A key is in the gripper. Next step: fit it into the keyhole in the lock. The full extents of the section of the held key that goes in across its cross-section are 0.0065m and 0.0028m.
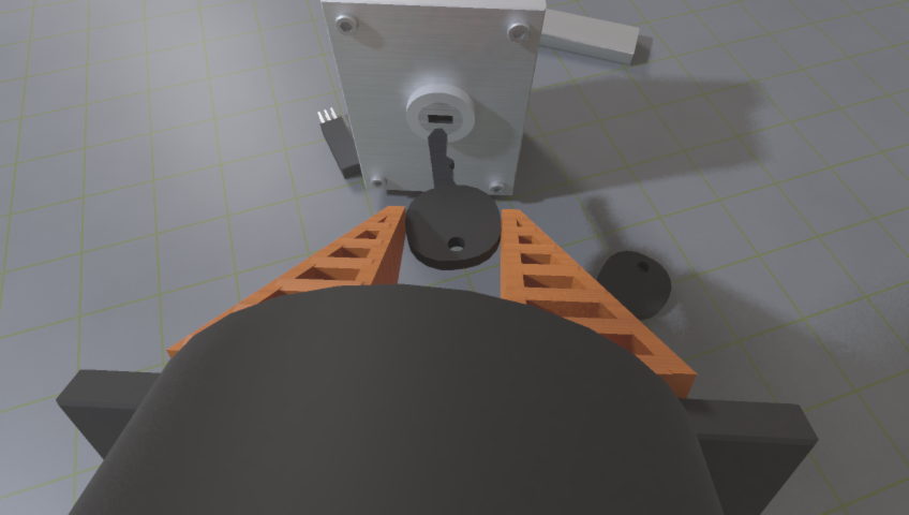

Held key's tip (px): [438, 132]
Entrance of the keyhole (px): [440, 119]
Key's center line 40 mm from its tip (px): [457, 250]
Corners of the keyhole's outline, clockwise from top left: [427, 114], [452, 115], [452, 123], [428, 122]
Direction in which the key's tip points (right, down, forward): [-0.12, -0.82, 0.57]
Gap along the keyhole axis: 5.4 mm
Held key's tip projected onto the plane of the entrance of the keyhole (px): [440, 117]
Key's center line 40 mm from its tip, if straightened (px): [427, 260]
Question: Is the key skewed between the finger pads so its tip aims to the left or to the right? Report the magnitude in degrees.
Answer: Left, 10 degrees
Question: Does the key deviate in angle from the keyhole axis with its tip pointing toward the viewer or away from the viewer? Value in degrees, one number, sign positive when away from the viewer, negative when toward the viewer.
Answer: 7
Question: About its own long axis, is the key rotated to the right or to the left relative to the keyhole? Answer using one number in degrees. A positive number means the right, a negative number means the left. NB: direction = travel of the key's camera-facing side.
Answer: -2
